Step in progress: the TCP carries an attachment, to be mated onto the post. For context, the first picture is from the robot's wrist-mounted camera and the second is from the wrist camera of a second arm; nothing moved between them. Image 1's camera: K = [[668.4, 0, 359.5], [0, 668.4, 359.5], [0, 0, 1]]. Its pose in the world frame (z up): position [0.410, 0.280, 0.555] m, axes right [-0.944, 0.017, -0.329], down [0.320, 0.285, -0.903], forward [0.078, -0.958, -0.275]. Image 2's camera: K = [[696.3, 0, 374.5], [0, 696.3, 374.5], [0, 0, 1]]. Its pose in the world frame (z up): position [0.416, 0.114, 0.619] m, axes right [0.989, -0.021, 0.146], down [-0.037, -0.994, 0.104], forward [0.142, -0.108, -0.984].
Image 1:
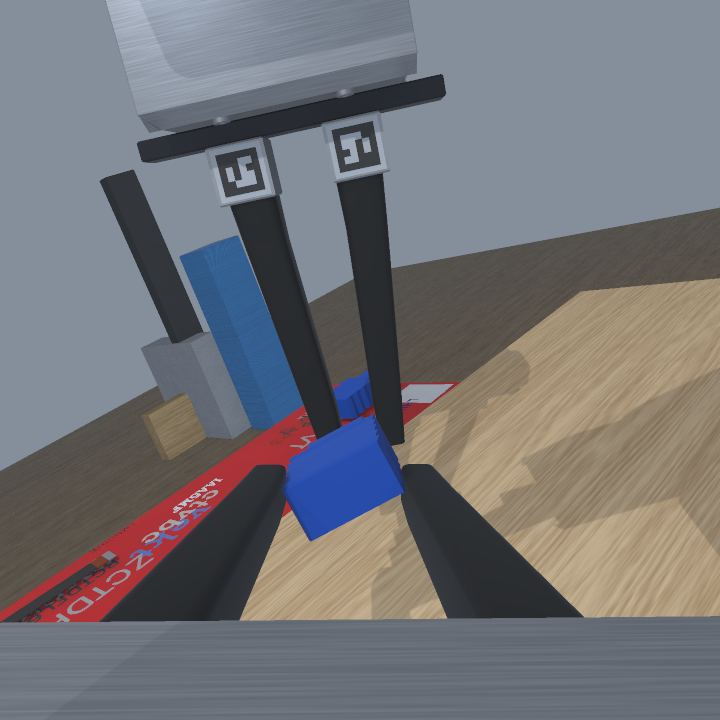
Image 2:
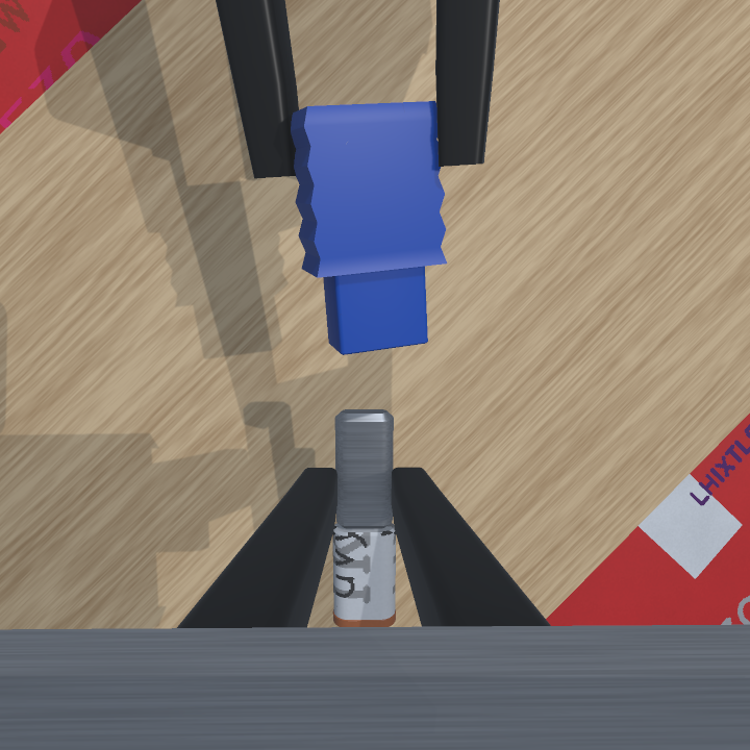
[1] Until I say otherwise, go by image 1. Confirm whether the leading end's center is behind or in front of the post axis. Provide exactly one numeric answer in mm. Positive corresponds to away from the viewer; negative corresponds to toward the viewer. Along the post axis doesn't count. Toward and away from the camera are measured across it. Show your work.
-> Image 1: leading end at (343, 446), post at (363, 466)
Image 2: leading end at (377, 343), post at (364, 411)
Let g be the gap along the axis, d the offset away from image 1's camera, and s the offset to the right in image 1
s ≈ -6.8 mm
In image 1 it looks -4.9 mm out along the axis: 0.29 g + 0.96 d + 0.05 s = -4.9
In image 2 it looks 13.4 mm out along the axis: 0.95 g + 0.3 d + 0.11 s = 13.4
Solving: g = 18.1 mm, d = -10.2 mm
Final answer: -10.2
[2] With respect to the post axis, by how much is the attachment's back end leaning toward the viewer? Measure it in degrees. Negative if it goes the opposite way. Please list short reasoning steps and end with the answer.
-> If it were straight, the attachment would be seen about 15° from end-on
It's seen about 13° from end-on
Its back end leans 15 - 13 = 2° toward the viewer, so its leading end points away from the viewer
Final answer: 2
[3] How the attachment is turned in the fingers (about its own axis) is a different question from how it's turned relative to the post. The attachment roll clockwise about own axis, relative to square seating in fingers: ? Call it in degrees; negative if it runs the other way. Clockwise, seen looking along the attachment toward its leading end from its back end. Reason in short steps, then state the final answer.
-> Across its leading end, its midline runs from (316, 460) to (371, 431)
Square in the fingers, that would run from (312, 446) to (375, 445)
So it's rolled about 28° anticlockwise
Final answer: -28
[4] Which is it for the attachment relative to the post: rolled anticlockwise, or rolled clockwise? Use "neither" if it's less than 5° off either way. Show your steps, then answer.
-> Across its leading end, its midline runs from (316, 460) to (371, 431)
Matched to the post, that would run from (313, 452) to (374, 439)
So it's rolled about 17° anticlockwise
Final answer: Anticlockwise
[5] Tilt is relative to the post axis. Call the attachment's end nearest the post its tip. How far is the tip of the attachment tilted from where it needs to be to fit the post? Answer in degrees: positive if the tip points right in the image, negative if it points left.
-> -3°
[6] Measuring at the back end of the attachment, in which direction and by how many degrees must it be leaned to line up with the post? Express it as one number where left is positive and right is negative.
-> +3°
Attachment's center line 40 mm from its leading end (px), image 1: (343, 486)
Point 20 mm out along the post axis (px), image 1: (361, 486)
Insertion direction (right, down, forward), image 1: [0.04, -0.13, 0.99]
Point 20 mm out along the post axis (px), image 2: (364, 322)
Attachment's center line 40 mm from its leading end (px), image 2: (364, 130)
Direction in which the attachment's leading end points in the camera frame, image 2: [0.06, 0.96, 0.29]
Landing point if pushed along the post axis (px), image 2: (377, 430)
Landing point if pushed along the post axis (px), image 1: (347, 430)
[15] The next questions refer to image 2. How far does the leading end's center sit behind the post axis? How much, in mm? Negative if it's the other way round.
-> -11.9
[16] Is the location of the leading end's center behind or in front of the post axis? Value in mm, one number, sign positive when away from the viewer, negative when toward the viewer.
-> -11.9
